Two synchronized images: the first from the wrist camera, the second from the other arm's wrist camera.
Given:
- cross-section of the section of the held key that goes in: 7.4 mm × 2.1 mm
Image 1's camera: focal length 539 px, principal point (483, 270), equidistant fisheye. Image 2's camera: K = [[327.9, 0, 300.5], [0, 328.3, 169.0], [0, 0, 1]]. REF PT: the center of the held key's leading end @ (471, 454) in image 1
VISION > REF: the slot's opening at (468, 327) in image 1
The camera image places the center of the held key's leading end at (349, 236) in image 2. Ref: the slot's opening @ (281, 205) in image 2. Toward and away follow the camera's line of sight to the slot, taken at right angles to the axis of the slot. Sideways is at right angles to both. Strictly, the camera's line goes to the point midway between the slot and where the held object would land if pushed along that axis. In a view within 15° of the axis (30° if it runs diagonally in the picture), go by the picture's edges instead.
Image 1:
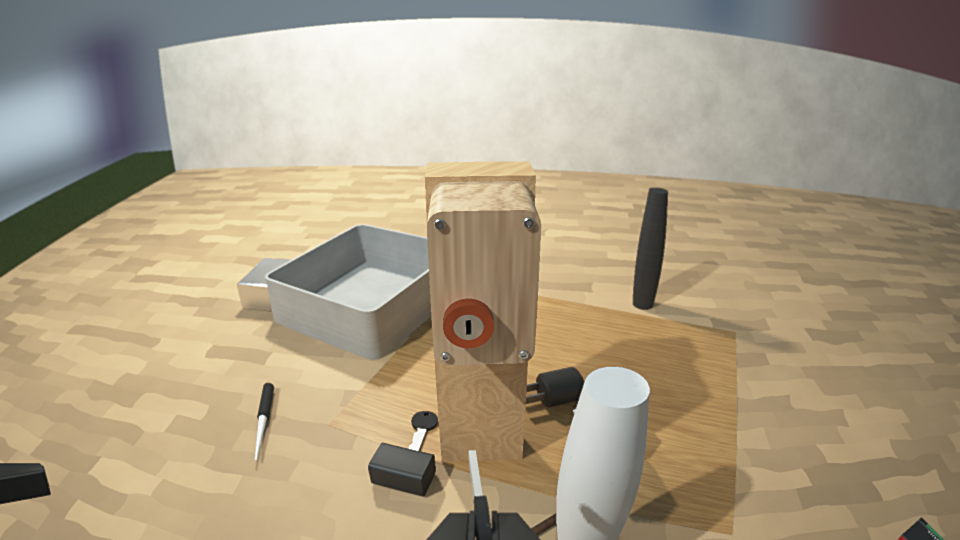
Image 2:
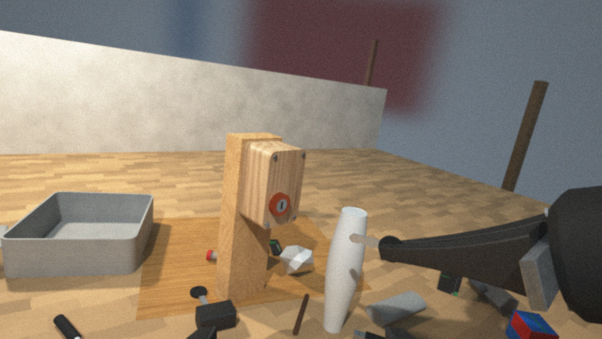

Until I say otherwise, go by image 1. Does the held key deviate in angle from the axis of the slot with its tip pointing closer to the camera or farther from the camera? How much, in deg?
Farther, 9°
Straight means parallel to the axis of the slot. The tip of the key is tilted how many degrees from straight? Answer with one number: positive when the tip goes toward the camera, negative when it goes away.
-9°
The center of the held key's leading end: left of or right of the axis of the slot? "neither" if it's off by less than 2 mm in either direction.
neither
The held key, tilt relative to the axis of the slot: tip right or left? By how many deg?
Left, 4°
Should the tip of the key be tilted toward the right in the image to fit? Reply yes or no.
yes
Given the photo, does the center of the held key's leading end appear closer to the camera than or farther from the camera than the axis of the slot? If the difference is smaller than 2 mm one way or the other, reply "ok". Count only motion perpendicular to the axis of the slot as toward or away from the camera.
Closer
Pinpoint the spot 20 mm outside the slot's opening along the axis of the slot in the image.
(469, 353)
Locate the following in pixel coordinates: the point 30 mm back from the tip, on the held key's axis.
(480, 517)
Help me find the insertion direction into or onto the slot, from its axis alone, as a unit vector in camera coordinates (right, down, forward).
[-0.04, -0.45, 0.89]
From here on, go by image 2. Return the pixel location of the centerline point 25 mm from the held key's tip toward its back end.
(378, 245)
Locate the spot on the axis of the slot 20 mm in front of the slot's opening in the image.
(296, 213)
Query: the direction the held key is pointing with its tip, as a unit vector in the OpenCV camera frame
[-0.76, -0.12, 0.64]
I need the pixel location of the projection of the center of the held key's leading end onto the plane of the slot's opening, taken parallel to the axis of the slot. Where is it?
(281, 202)
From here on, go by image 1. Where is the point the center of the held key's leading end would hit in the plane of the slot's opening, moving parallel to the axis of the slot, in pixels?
(467, 320)
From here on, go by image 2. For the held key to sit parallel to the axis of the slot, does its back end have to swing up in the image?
No
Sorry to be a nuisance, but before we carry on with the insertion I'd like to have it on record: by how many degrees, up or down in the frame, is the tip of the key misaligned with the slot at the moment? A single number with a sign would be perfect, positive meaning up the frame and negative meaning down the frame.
-10°
